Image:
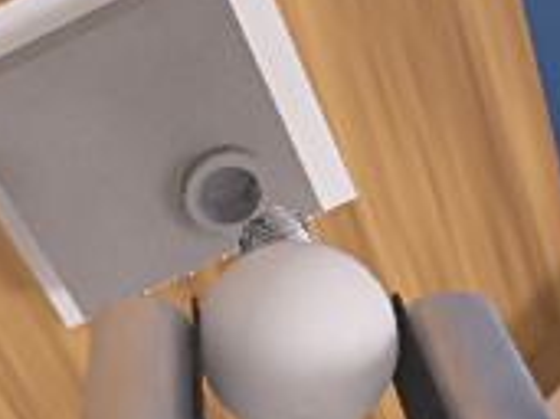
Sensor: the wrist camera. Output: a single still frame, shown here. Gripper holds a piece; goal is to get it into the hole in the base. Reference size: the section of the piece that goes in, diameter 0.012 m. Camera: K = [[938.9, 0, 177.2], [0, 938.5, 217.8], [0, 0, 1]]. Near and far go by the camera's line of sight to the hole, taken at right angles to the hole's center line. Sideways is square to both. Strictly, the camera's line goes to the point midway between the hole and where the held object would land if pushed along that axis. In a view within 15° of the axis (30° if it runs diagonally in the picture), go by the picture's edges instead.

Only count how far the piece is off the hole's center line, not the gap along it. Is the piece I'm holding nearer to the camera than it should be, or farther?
It's nearer than it should be.

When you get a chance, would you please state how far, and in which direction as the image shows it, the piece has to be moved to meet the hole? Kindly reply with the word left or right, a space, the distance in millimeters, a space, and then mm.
left 5 mm

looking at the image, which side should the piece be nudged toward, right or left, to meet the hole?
left

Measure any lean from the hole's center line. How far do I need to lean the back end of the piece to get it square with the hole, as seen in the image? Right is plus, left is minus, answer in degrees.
5°
